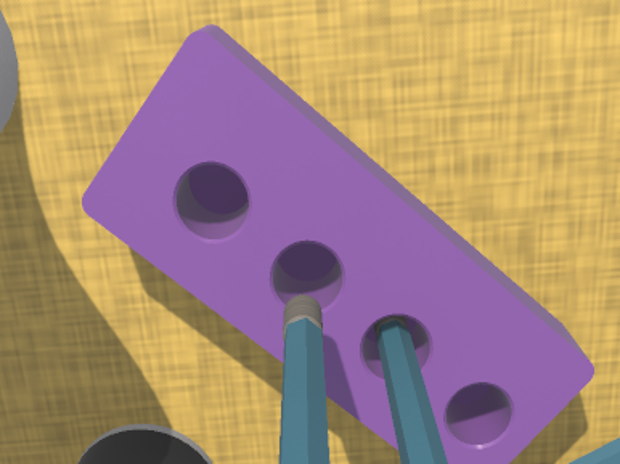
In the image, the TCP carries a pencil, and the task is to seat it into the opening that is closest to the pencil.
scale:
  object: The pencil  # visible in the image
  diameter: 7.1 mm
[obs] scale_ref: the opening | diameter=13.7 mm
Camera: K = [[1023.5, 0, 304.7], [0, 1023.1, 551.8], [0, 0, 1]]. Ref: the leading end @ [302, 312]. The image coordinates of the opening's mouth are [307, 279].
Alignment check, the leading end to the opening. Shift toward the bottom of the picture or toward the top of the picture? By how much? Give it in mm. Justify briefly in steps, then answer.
Leading end at [302, 312], opening at [307, 279]
Gap along the axis ≈ 12.4 mm
Pushed straight in, it lands at [302, 293]
Its miss has a component of 14.5 px toward the bottom of the picture
Scale that way ≈ 5.1 px/mm
Offset = 14.5 / 5.1 = 2.8 mm
Answer: up, 2.8 mm

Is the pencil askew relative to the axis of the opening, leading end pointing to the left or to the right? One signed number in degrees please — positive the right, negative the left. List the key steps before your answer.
Leading end at [302, 312]
50 mm back along its center line: [303, 412]
If it were straight, that would be at [302, 412]
The difference has a component of 1.0 px to the right
At about 6.98 px/mm, that's 1.0 / 6.98 = 0.1 mm
Its back end leans asin(0.1 / 50) = 0° that way
Answer: 0

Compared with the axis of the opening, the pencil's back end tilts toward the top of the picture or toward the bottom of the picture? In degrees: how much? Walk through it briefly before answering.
Leading end at [302, 312]
50 mm back along its center line: [303, 412]
If it were straight, that would be at [302, 412]
The difference has a component of 0.4 px toward the bottom of the picture
At about 6.54 px/mm, that's 0.4 / 6.54 = 0.1 mm
Its back end leans asin(0.1 / 50) = 0° that way
Answer: 0°

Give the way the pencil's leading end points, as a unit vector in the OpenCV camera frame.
[0.00, -0.49, 0.87]

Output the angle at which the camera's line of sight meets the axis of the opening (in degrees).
15°

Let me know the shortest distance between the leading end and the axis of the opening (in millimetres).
3.0 mm
